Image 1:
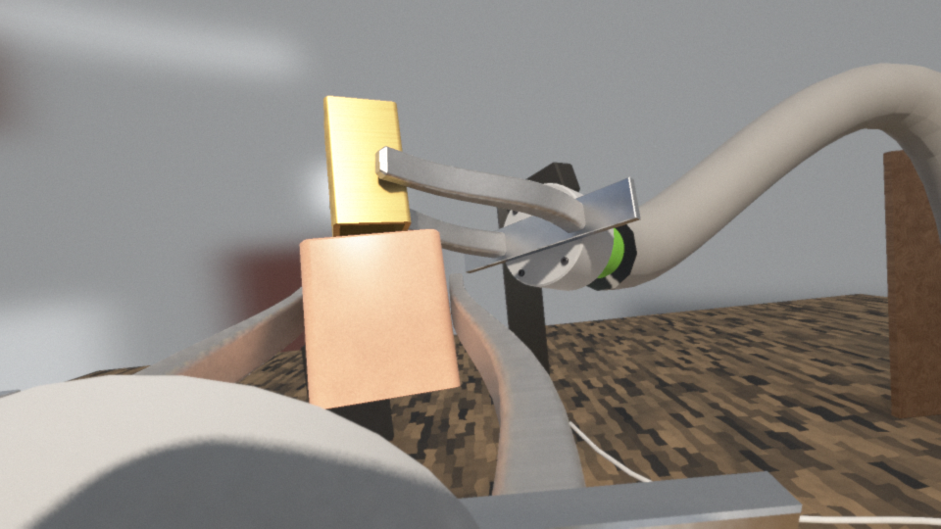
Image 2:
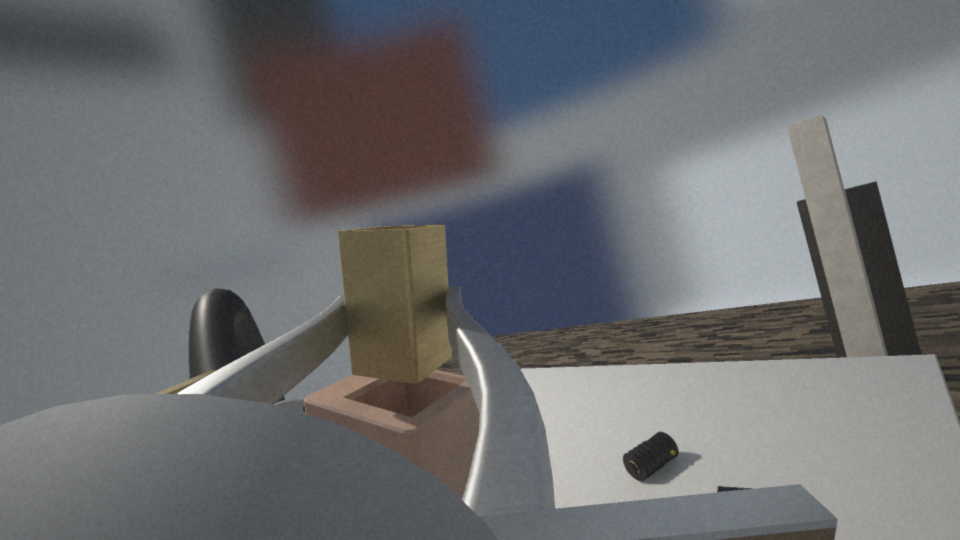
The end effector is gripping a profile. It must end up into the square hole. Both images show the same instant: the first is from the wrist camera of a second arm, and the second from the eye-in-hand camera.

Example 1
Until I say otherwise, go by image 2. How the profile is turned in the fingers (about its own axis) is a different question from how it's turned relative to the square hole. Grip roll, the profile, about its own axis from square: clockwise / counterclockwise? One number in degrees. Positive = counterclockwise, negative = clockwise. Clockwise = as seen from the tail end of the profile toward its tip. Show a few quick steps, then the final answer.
Across its tip, its midline runs from (373, 360) to (437, 368)
Square in the fingers, that would run from (366, 366) to (441, 362)
So it's rolled about 24° clockwise
Answer: -24
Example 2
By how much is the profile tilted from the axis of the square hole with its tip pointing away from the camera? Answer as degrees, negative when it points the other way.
0
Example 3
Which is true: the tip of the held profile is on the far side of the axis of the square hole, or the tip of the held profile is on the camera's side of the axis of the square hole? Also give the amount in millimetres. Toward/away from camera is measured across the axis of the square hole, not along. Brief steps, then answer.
Image 2: tip at (404, 364), square hole at (407, 388)
Image 1: tip at (370, 235), square hole at (371, 259)
Let g be the gap along the axis, d the offset away from image 2's camera, and s the offset to the right in image 2
s ≈ -0.4 mm
In image 2 it looks 9.4 mm out along the axis: 0.91 g + 0.4 d = 9.4
In image 1 it looks 0.8 mm across the axis (right is positive): -0.76 d - 0.65 s = 0.8
Solving: g = 10.6 mm, d = -0.7 mm
Answer: Camera's side, 0.7 mm
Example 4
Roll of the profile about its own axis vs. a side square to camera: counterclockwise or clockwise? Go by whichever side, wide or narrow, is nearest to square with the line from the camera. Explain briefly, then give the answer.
Across its tip, its midline runs from (373, 360) to (437, 368)
Square to the camera, that would run from (365, 368) to (441, 360)
So it's rolled about 34° clockwise
Answer: Clockwise
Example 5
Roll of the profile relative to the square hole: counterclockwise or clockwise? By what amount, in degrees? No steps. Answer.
Counterclockwise, 9°
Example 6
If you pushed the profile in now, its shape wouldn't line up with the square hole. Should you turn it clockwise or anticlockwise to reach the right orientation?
Turn it clockwise.
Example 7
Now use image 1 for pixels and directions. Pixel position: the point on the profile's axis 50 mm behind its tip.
(360, 129)
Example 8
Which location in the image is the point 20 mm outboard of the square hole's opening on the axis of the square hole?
(366, 214)
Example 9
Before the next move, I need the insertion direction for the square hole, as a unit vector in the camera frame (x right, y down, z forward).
[0.15, 0.97, -0.20]
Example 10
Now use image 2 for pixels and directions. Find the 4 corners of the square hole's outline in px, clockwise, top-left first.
(349, 396), (403, 368), (460, 380), (411, 413)
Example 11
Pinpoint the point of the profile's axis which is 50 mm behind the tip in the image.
(394, 240)
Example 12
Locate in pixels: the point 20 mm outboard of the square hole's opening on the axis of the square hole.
(403, 341)
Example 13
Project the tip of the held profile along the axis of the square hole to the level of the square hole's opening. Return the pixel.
(406, 388)
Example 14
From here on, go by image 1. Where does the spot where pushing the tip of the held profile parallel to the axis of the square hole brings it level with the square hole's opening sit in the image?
(373, 258)
